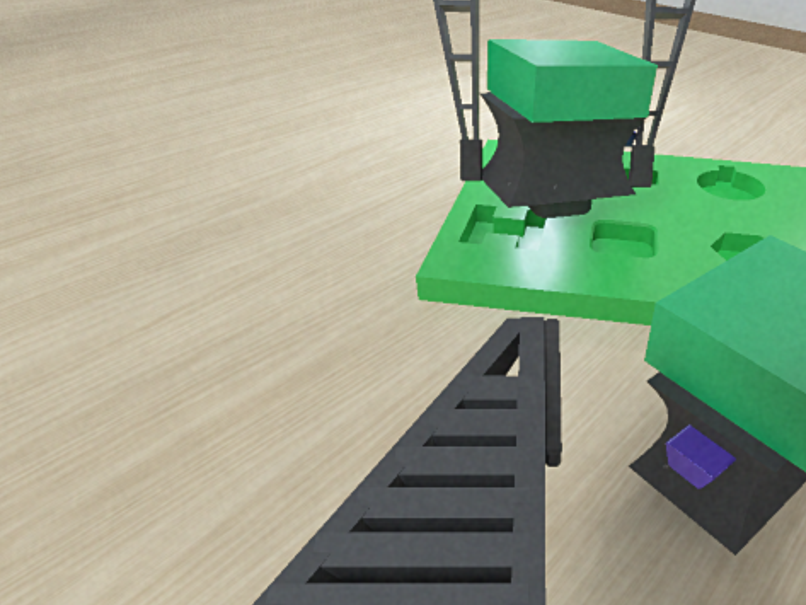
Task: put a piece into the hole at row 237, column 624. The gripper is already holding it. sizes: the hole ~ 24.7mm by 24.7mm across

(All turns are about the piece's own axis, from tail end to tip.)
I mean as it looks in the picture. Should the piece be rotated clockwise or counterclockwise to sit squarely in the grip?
clockwise
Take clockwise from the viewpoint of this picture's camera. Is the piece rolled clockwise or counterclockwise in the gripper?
counterclockwise
